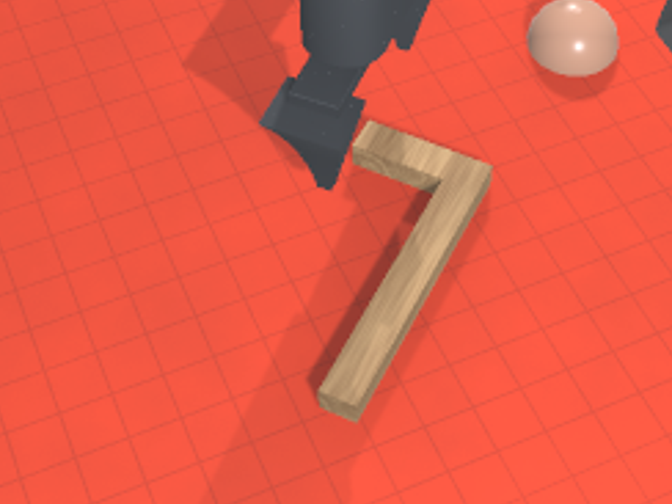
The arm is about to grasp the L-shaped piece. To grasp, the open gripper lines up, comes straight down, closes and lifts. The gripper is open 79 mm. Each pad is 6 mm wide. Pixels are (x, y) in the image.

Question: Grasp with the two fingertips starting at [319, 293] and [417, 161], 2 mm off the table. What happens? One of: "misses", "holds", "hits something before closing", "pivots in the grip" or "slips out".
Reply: hits something before closing
